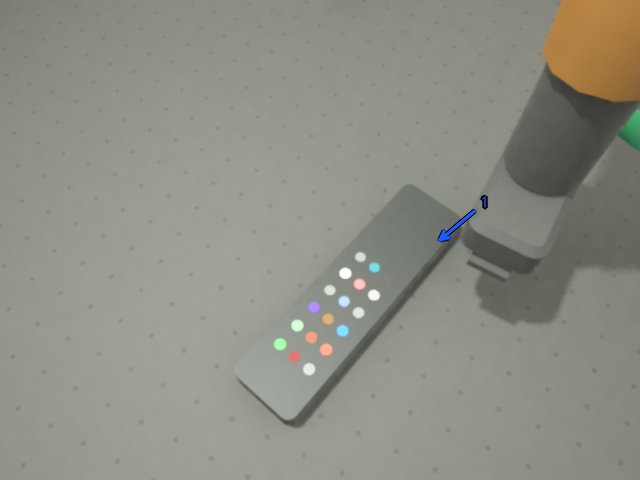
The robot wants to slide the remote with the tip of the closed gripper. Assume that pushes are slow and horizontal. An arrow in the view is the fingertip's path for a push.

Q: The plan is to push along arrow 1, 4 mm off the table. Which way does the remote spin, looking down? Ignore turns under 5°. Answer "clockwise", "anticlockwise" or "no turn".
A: no turn
